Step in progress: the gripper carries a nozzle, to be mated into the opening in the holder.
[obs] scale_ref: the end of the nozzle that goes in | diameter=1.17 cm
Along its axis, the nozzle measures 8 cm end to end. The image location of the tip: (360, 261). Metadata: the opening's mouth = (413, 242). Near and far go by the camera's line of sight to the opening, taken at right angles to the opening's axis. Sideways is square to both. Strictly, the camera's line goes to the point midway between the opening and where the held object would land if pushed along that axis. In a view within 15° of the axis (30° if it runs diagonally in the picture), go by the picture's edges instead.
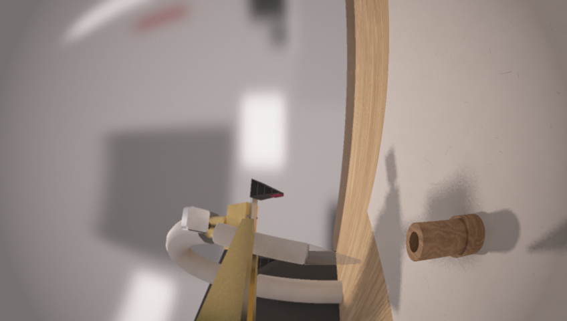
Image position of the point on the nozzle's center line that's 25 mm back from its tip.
(316, 255)
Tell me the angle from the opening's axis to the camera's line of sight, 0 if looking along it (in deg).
62
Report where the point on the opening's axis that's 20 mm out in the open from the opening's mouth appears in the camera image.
(382, 244)
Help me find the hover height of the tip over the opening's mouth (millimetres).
31.0
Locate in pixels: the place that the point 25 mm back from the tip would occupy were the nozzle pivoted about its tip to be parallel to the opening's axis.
(315, 261)
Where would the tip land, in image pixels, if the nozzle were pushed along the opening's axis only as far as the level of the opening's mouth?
(410, 257)
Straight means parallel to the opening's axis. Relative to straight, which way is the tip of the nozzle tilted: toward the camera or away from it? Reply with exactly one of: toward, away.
away
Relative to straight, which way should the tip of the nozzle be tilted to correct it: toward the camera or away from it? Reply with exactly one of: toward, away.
toward
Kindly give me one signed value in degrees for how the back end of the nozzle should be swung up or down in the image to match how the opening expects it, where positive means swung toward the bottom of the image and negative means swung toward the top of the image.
+8°
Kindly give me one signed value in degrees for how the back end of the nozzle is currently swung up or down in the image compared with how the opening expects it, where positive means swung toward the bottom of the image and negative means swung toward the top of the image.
-8°
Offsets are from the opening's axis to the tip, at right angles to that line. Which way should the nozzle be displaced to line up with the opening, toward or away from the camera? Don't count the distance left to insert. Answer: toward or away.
toward
